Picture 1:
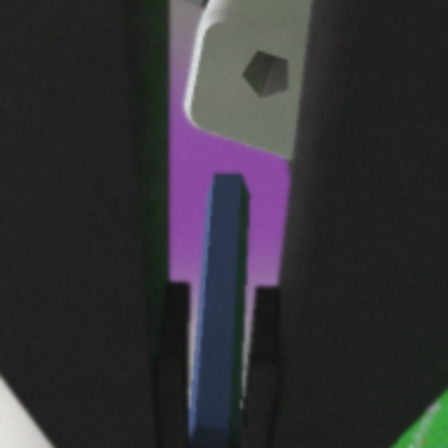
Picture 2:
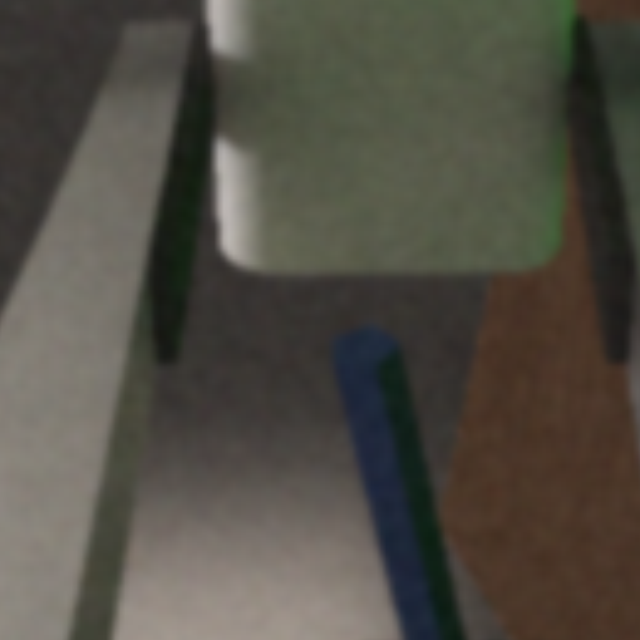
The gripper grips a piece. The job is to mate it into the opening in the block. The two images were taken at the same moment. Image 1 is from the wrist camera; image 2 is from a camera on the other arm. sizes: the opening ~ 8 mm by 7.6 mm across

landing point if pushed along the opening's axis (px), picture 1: (254, 110)
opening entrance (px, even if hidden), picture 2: (365, 230)
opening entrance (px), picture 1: (267, 75)
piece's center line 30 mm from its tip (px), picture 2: (415, 568)
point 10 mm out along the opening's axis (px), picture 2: (365, 315)
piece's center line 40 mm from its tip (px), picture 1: (216, 386)
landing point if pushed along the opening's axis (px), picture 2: (361, 184)
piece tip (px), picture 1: (228, 189)
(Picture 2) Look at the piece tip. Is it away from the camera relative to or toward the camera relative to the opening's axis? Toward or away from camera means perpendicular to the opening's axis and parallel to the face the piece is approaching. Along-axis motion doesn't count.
away
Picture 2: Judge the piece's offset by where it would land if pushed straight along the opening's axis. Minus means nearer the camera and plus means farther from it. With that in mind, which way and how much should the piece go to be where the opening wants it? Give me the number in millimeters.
-6.6 mm
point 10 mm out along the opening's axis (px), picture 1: (254, 113)
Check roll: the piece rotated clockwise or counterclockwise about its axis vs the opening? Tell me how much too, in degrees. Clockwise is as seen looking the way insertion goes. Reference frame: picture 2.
counterclockwise, 15°
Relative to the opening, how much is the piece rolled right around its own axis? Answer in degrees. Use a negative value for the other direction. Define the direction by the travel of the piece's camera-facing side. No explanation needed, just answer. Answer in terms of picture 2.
-15
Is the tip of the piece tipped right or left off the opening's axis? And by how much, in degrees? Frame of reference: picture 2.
left, 10°
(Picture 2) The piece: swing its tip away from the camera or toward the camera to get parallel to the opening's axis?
toward
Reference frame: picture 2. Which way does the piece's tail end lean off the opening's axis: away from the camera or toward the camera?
toward
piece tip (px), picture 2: (362, 347)
